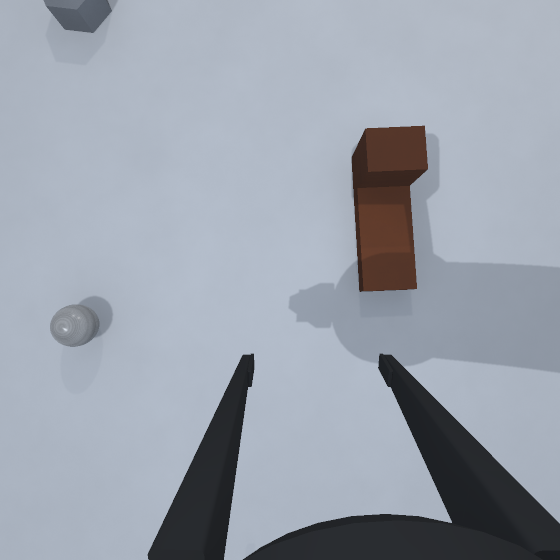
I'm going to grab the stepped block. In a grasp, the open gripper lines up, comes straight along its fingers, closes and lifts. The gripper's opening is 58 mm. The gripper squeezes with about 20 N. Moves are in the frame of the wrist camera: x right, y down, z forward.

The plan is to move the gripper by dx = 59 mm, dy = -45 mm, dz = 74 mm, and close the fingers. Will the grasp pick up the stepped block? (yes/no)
yes

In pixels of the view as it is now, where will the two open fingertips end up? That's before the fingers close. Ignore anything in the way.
[347, 269] and [431, 269]

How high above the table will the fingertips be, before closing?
8 mm

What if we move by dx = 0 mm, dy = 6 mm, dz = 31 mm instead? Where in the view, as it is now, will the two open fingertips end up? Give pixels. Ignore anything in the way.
[258, 357] and [361, 357]

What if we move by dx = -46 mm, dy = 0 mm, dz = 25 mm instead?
[172, 348] and [279, 348]

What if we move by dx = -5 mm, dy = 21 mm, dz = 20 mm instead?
[248, 390] and [358, 390]

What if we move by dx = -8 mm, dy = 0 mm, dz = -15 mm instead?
[233, 369] and [370, 369]
